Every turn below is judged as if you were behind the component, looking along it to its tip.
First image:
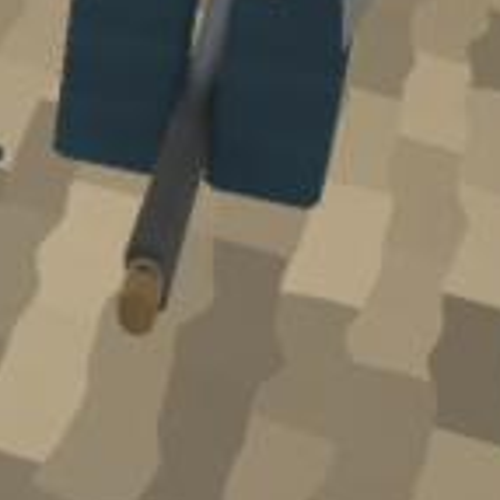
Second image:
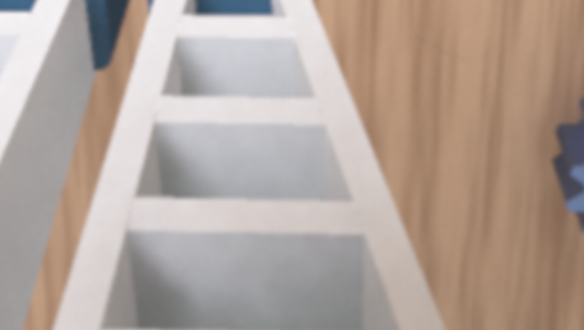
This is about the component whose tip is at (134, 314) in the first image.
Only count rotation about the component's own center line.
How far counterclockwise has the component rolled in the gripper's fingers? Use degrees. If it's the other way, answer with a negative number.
-13

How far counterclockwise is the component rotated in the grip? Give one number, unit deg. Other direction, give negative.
-13
